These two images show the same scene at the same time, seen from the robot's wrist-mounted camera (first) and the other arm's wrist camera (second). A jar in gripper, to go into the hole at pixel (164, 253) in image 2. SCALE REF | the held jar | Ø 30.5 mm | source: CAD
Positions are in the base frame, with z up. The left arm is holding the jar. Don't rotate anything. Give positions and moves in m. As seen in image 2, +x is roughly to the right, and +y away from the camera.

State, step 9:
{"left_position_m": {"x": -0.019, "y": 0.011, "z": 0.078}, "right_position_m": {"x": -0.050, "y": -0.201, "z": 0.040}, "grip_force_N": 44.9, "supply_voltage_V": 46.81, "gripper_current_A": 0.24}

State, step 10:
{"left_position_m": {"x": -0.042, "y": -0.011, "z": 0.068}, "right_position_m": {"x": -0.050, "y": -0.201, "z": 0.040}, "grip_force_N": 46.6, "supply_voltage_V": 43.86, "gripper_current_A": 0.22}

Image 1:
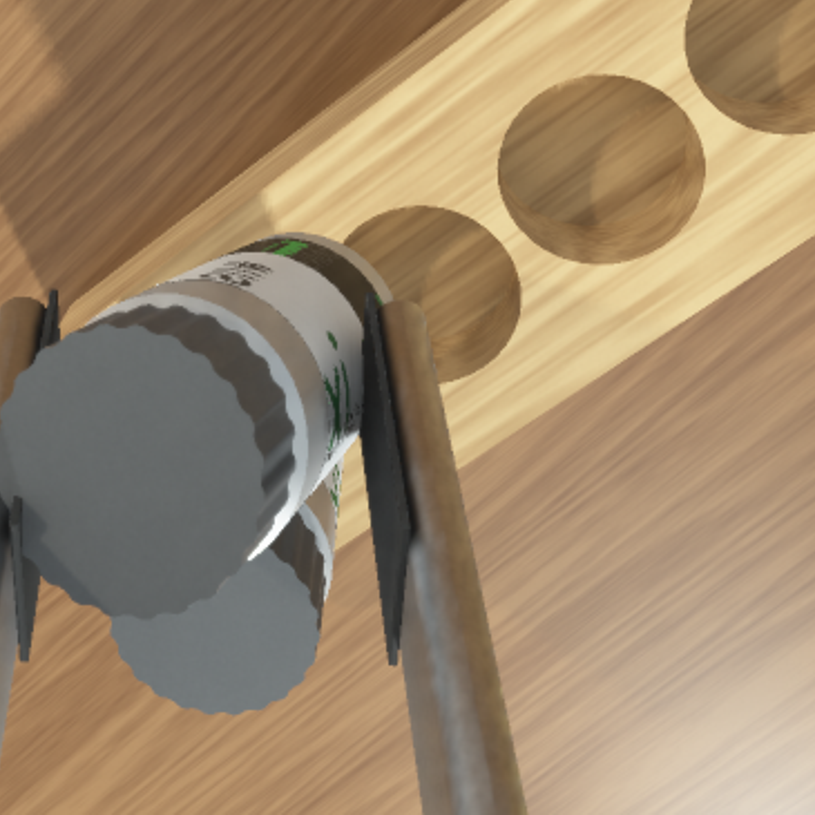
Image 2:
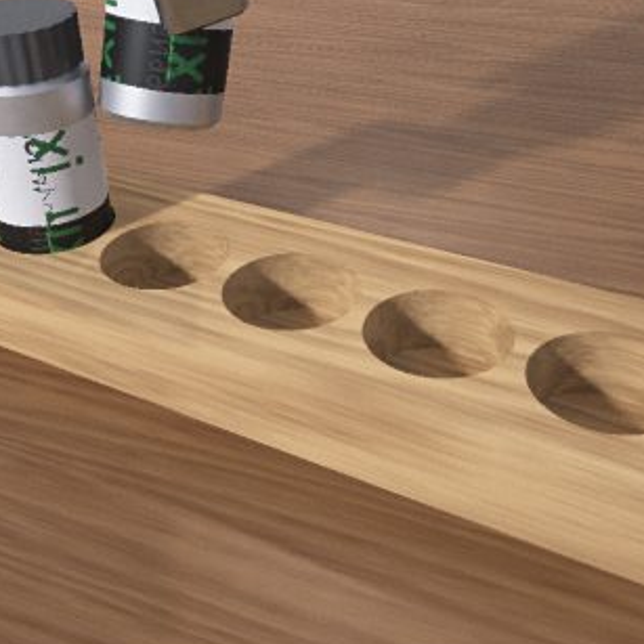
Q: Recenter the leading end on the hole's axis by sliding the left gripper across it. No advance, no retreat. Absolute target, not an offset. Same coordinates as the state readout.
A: {"x": -0.044, "y": -0.029, "z": 0.068}
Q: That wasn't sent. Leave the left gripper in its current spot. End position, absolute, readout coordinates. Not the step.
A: {"x": -0.042, "y": -0.011, "z": 0.068}
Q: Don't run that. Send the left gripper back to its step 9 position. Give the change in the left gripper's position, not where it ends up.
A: {"x": 0.023, "y": 0.022, "z": 0.010}
